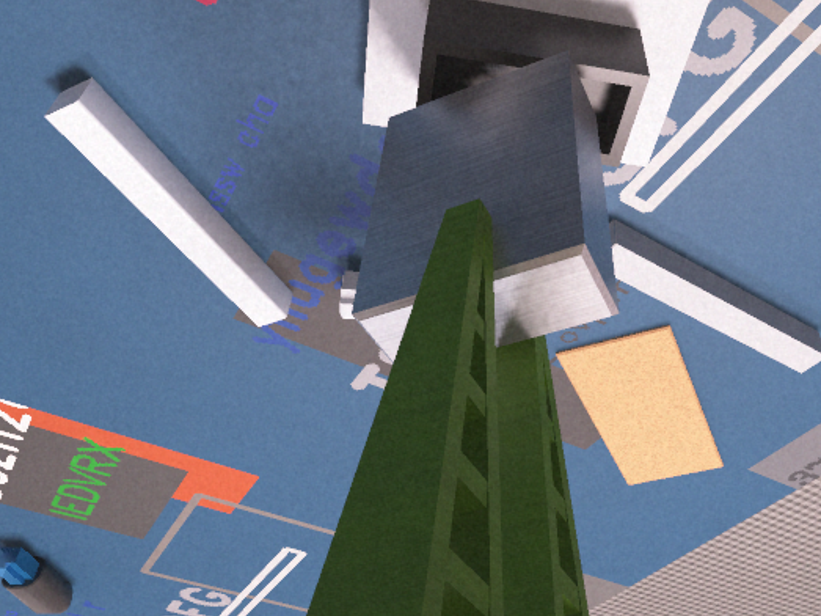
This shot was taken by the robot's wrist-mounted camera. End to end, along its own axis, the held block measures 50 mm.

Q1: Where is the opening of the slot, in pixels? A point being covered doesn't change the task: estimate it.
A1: [527, 106]

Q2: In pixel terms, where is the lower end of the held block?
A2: [492, 114]

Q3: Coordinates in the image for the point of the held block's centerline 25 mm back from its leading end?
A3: [489, 203]

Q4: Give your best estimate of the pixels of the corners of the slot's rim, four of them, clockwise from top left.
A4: [437, 54], [632, 86], [609, 154], [427, 126]

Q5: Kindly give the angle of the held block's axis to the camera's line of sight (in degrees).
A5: 34.0°

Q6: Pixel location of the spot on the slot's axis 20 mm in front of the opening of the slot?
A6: [528, 173]

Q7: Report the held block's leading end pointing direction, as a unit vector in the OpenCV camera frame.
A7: [0.00, -0.72, 0.70]

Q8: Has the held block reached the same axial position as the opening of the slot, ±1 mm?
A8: No

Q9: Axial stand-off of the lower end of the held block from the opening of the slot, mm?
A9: 4 mm

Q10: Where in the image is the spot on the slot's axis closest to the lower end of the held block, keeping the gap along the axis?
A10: [527, 119]

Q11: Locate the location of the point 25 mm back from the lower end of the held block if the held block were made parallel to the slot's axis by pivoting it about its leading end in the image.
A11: [489, 203]

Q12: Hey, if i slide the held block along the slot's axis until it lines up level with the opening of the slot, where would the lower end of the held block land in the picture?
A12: [492, 102]

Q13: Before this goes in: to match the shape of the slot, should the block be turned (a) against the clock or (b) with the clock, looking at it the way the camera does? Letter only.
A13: b

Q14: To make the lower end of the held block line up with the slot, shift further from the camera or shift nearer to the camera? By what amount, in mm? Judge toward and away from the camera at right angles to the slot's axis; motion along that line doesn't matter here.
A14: Further, 1 mm

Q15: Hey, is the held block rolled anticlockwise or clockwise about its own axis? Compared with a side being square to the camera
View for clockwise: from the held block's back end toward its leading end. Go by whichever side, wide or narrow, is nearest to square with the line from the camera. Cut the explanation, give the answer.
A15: Anticlockwise

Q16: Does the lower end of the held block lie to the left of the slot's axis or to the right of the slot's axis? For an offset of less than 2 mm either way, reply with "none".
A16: Left

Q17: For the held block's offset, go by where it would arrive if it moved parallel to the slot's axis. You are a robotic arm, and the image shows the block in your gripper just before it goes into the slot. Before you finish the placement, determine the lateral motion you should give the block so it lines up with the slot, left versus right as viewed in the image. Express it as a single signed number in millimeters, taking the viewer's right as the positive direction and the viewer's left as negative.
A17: +6 mm
